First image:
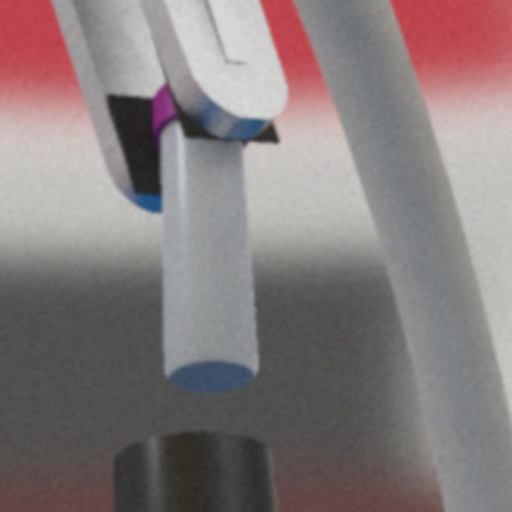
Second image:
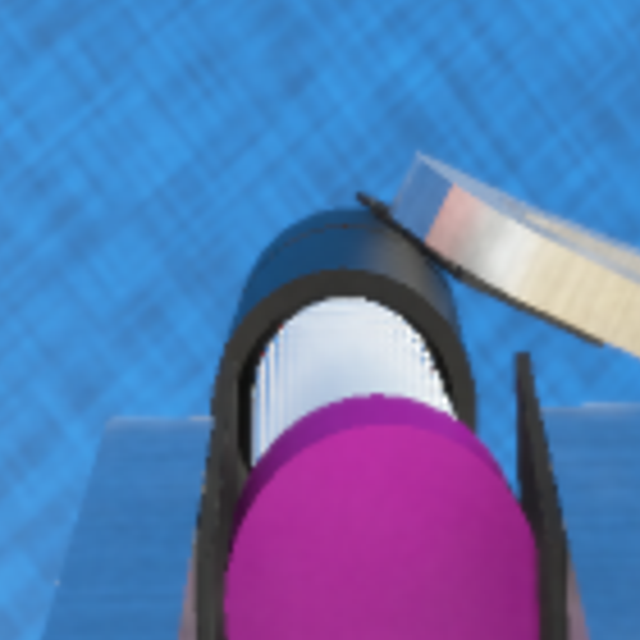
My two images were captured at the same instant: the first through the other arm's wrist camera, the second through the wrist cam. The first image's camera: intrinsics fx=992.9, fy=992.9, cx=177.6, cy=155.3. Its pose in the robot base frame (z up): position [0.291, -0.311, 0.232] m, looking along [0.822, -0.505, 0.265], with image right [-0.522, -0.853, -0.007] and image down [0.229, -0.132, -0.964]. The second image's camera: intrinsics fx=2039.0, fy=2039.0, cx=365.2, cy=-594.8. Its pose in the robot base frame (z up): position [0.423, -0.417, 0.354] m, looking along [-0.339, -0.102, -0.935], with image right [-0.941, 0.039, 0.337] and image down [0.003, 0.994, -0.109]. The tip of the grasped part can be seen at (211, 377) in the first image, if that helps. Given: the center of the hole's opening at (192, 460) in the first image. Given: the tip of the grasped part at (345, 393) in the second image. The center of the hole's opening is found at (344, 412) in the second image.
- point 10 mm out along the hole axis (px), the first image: (187, 370)
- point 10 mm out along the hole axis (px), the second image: (342, 452)
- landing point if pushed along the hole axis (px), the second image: (346, 359)
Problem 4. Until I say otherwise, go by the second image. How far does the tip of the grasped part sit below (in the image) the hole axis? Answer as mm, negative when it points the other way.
-3.0
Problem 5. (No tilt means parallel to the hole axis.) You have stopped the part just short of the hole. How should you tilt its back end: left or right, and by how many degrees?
Left, 2.8°
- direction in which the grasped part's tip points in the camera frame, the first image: [0.02, 0.83, -0.56]
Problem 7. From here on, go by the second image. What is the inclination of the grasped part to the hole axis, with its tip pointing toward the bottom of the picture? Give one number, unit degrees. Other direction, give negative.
0.6
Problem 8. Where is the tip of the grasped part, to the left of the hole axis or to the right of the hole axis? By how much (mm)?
right, 0.1 mm
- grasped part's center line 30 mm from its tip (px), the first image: (202, 153)
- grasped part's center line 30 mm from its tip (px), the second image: (373, 540)
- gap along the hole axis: 9.6 mm
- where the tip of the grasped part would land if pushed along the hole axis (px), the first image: (218, 463)
